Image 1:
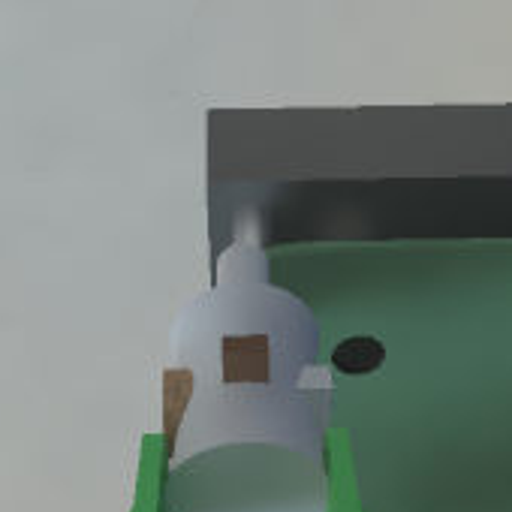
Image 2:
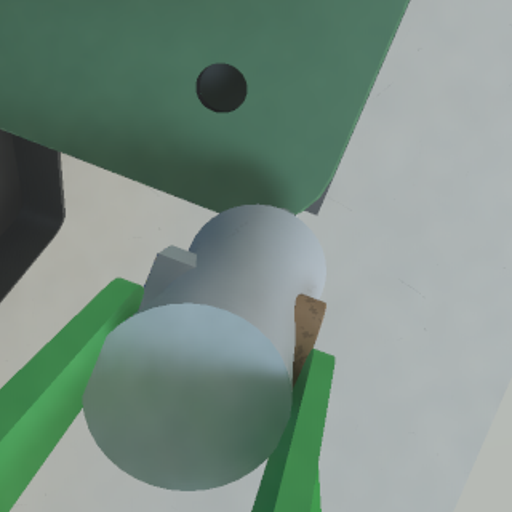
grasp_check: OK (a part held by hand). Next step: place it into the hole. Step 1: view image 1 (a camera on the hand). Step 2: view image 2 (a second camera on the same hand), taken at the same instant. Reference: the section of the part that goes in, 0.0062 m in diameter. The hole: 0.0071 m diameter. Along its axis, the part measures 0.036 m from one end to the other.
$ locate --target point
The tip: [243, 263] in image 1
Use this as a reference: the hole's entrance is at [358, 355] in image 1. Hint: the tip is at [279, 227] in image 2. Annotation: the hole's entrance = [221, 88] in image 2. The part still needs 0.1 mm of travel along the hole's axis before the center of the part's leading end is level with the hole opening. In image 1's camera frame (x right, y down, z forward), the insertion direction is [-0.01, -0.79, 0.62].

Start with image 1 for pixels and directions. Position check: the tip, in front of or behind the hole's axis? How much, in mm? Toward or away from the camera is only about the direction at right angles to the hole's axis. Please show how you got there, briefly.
Image 1: tip at [243, 263], hole at [358, 355]
Image 2: tip at [279, 227], hole at [221, 88]
Let g be the gap along the axis, d the offset away from image 1's camera, and s the offset to the right in image 1
s ≈ -13.6 mm
In image 1 it looks -12.8 mm out along the axis: 0.7 g + 0.72 d + 0.05 s = -12.8
In image 2 it looks 2.1 mm out along the axis: 0.32 g - 0.66 d + 0.68 s = 2.1
Solving: g = 0.2 mm, d = -17.1 mm
So: in front, 17.1 mm
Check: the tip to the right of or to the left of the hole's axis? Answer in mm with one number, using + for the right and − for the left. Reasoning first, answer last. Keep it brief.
Tip at [243, 263], hole at [358, 355]
Gap along the axis ≈ 0.1 mm
Pushed straight in, it lands at [243, 262]
Its miss has a component of 108.0 px to the left
Scale that way ≈ 7.92 px/mm
Offset = 108.0 / 7.92 = 13.6 mm
So: -13.6
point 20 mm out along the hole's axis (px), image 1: [371, 471]
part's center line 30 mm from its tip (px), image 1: [247, 450]
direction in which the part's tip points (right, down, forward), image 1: [-0.01, -0.79, 0.62]
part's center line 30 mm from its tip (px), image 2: [213, 352]
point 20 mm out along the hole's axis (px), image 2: [163, 116]
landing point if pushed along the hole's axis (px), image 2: [279, 227]
